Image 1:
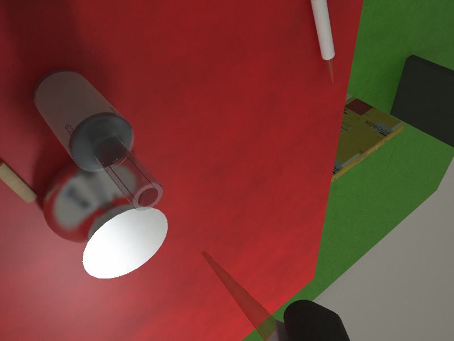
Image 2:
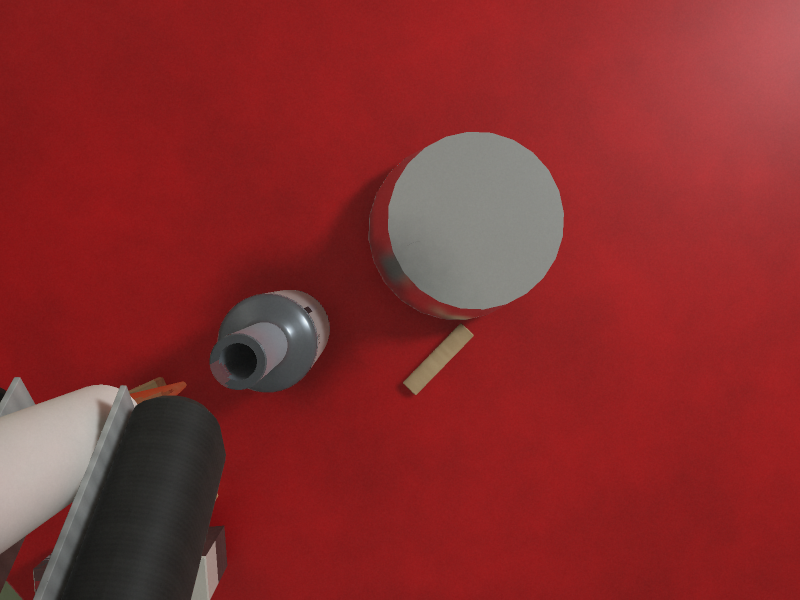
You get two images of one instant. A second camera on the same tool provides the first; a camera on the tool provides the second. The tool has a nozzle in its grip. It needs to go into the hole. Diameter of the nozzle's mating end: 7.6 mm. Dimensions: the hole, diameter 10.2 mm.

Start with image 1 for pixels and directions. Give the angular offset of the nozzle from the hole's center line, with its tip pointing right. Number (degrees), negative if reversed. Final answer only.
0
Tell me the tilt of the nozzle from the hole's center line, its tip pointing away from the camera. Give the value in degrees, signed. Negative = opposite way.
-1
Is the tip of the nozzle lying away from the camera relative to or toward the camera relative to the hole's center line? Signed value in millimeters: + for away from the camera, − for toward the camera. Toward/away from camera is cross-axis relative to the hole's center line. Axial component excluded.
-1.4
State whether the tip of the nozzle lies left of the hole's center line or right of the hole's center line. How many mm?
right, 2.6 mm
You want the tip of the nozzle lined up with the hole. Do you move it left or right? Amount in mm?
left, 2.6 mm
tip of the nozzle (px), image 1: [203, 252]
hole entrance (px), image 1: [148, 197]
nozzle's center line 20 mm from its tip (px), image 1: [236, 290]
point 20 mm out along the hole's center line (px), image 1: [171, 225]
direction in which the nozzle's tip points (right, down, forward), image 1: [-0.62, -0.55, 0.57]
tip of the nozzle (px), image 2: [182, 385]
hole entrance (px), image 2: [237, 361]
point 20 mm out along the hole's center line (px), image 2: [220, 373]
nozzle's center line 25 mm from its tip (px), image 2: [139, 407]
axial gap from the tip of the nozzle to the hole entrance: 40.0 mm
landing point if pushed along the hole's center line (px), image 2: [227, 359]
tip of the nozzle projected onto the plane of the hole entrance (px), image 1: [151, 191]
